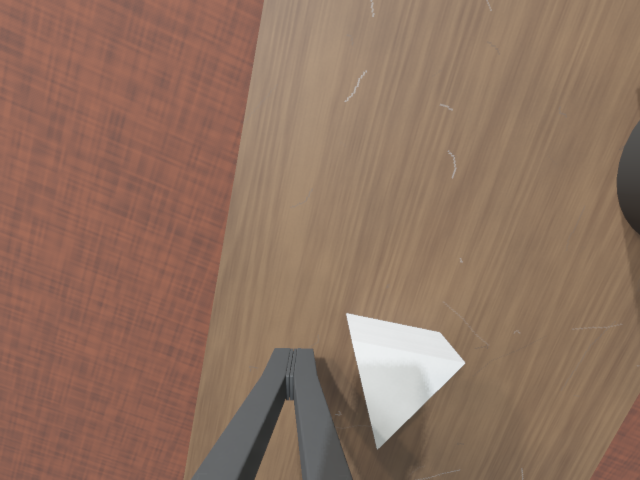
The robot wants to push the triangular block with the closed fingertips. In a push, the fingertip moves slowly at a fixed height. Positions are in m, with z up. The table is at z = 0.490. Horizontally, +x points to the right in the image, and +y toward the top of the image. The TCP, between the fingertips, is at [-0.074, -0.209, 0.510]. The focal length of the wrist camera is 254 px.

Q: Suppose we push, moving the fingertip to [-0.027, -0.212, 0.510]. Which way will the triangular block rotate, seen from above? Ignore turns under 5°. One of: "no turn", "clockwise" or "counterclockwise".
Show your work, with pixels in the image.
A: The push goes from [293, 359] to [395, 365].
In the image, it goes mostly right.
The center of mass is at [390, 367]. Projected to the push's height, it's at [395, 379].
The push's line passes above the center of mass.
Pushing right, above the center of mass, turns it clockwise.
Answer: clockwise
